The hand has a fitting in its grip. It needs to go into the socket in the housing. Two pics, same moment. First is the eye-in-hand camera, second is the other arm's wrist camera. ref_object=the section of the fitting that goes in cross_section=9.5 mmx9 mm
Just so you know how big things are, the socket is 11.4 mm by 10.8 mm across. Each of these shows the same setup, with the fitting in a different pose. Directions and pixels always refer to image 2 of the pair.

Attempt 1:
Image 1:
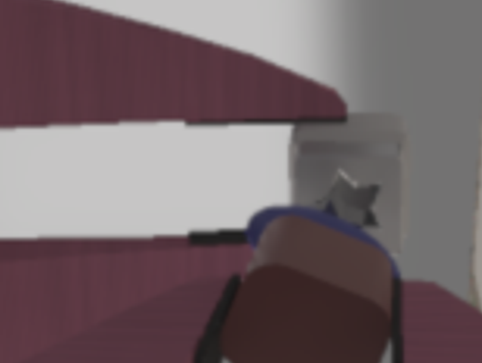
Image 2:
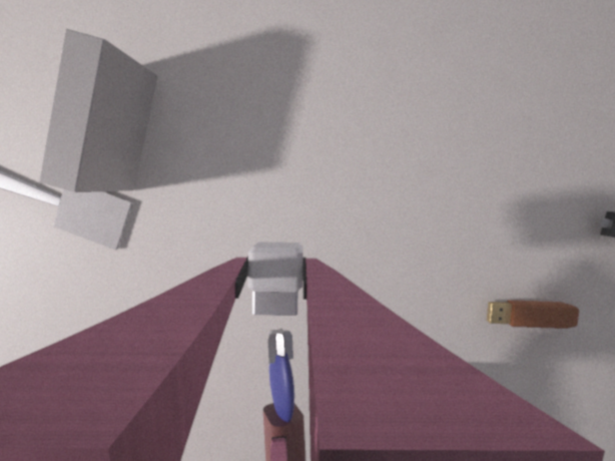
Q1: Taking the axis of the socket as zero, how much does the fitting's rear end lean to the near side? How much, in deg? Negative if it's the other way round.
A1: +2

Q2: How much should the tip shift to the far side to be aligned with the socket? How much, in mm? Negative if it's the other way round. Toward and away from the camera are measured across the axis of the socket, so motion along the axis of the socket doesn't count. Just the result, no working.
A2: +2.6
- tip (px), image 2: [278, 331]
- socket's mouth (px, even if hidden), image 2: [276, 308]
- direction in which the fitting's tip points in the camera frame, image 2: [-0.05, -1.00, -0.04]

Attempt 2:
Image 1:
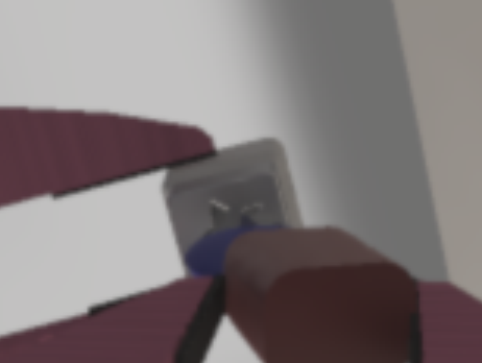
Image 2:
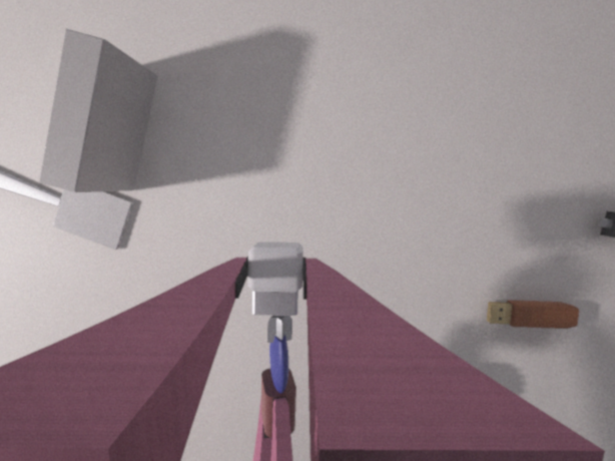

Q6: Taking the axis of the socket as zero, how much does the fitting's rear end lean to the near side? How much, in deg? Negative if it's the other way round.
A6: -14

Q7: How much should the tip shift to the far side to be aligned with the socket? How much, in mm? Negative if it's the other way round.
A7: -1.0
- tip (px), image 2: [279, 314]
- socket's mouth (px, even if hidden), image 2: [276, 308]
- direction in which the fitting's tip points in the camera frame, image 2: [0.04, -0.95, -0.31]

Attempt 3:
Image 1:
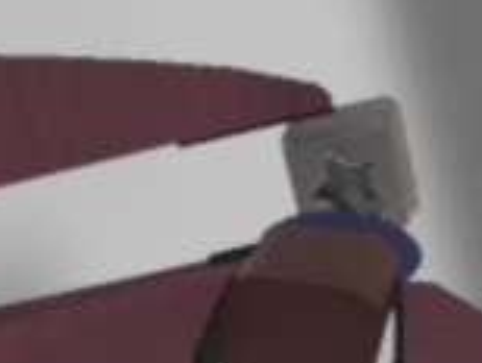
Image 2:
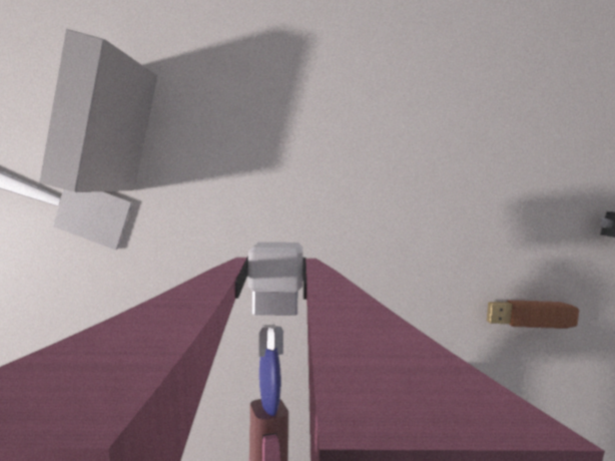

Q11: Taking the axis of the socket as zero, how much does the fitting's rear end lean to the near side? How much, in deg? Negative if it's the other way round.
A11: +6

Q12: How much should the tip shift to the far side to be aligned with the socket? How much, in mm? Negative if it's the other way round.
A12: -1.7
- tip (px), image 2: [270, 326]
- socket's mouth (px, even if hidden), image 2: [276, 308]
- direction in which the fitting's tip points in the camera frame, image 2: [0.02, -1.00, 0.03]
